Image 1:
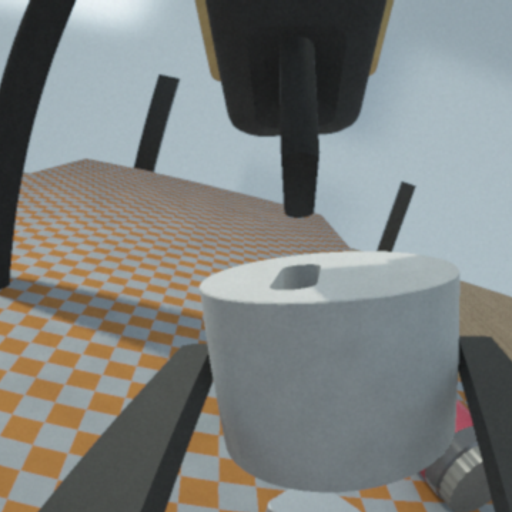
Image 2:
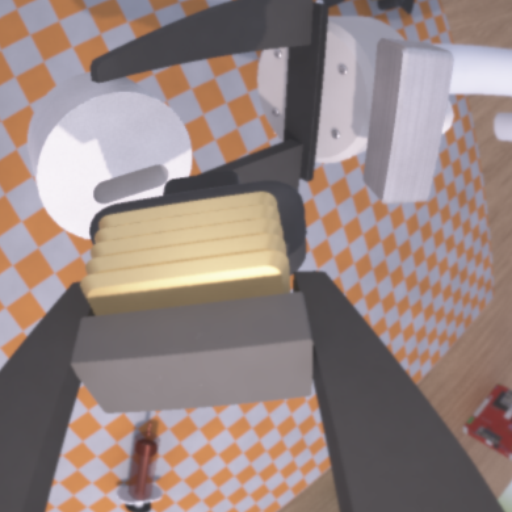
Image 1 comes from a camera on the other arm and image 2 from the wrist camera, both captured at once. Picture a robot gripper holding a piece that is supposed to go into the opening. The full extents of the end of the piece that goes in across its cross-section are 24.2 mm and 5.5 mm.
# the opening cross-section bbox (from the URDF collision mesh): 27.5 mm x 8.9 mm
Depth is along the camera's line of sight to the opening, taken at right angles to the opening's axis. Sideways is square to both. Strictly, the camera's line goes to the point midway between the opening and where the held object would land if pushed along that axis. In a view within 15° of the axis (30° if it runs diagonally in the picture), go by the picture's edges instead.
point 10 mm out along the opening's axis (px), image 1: (294, 226)
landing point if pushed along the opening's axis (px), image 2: (180, 160)
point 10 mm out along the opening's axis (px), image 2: (140, 196)
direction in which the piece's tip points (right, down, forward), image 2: [-0.02, -0.70, 0.71]
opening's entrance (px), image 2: (131, 184)
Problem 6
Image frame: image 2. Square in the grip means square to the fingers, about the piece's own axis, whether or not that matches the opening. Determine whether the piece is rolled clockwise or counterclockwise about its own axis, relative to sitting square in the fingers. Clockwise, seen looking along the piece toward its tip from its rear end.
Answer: counterclockwise
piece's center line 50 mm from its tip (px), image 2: (197, 295)
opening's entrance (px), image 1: (297, 275)
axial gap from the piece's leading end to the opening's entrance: 17.2 mm
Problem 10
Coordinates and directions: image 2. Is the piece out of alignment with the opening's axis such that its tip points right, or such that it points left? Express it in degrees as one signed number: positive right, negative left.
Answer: 24
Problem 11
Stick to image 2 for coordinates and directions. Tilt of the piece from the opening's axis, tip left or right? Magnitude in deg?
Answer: right, 24 deg
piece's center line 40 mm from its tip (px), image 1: (294, 16)
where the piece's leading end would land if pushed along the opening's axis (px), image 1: (307, 295)
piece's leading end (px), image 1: (299, 189)
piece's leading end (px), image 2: (201, 181)
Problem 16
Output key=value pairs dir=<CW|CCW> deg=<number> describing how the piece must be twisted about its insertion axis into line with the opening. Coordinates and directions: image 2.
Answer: dir=CW deg=7
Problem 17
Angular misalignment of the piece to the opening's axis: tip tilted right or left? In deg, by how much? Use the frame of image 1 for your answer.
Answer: left, 1 deg
